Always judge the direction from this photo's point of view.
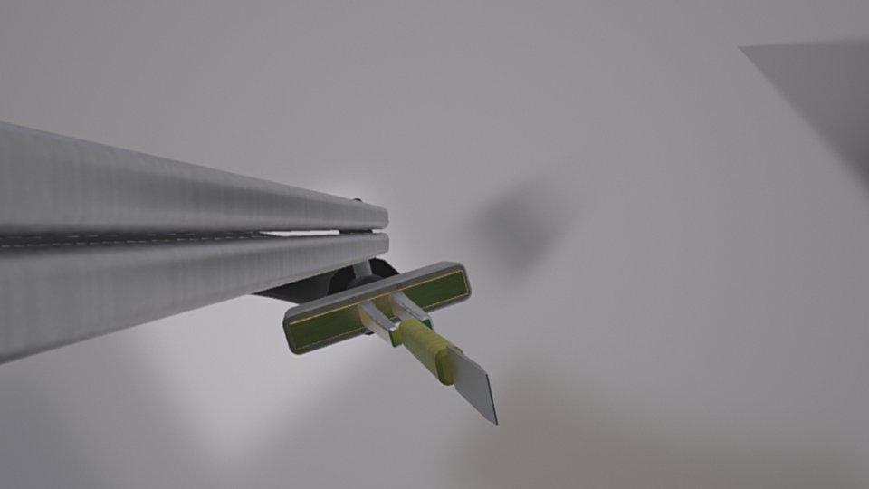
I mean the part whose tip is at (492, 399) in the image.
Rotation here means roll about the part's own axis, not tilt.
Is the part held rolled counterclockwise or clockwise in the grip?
Clockwise
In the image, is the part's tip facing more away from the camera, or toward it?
Toward
